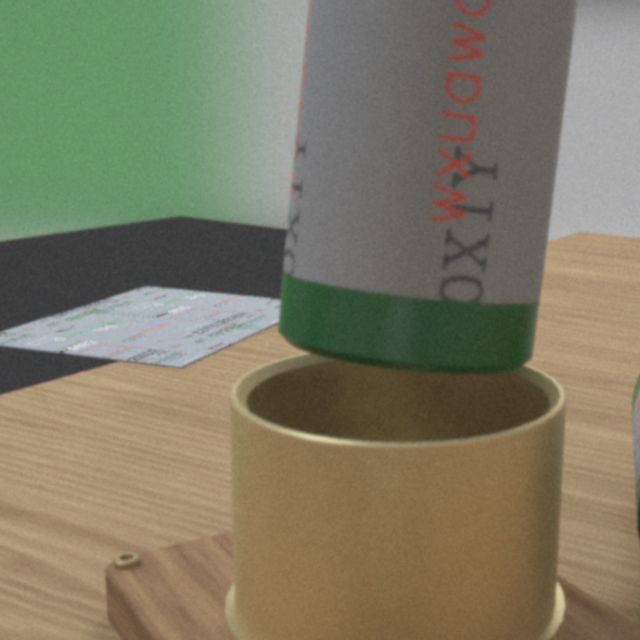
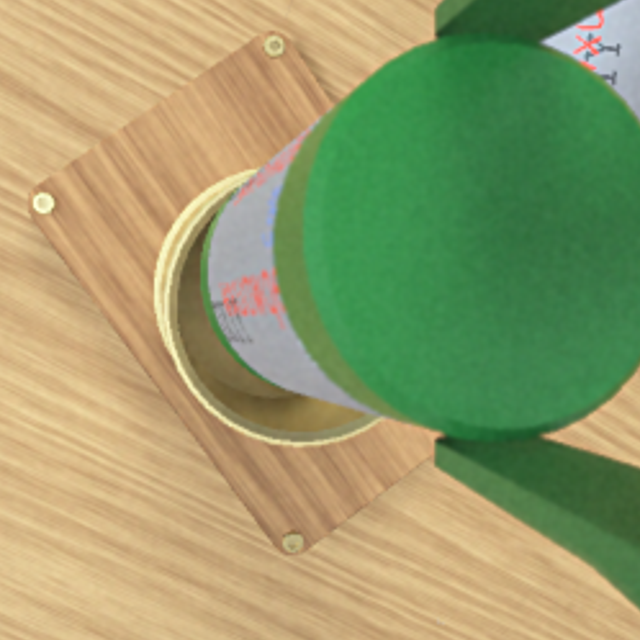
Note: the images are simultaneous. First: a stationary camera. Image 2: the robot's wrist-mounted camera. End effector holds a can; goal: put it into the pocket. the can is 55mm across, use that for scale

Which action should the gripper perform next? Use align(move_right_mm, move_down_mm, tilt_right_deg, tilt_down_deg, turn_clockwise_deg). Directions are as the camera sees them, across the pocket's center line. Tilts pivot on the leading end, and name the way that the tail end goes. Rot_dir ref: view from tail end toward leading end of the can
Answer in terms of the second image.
align(-0.5, 7.7, -5, 6, 0)
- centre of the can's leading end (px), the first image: [405, 350]
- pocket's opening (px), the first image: [400, 387]
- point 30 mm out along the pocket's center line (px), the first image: [402, 246]
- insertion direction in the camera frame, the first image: [-0.03, 0.97, 0.23]
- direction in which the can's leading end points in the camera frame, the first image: [-0.12, 0.99, 0.12]
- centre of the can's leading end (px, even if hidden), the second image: [314, 276]
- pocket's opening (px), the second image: [307, 306]
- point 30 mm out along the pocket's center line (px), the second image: [332, 318]
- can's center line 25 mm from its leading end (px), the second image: [345, 269]
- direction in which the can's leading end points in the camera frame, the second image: [-0.25, 0.05, 0.97]
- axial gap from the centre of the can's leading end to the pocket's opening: 6.0 mm
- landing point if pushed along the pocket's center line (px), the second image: [309, 274]
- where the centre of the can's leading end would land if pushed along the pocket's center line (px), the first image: [405, 377]
